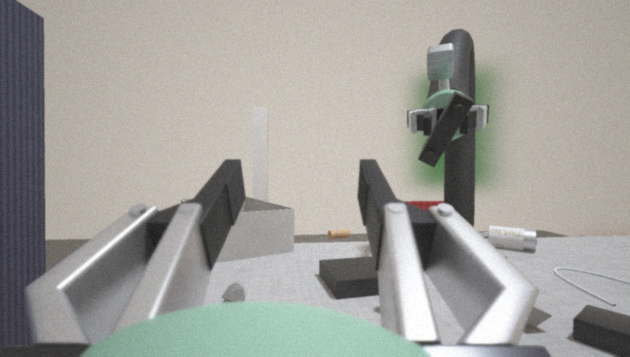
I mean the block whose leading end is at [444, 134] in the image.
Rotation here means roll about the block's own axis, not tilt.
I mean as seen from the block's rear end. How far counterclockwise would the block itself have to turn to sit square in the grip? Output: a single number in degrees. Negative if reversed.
-29
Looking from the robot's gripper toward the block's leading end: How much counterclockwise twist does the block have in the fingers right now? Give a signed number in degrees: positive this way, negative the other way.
+29
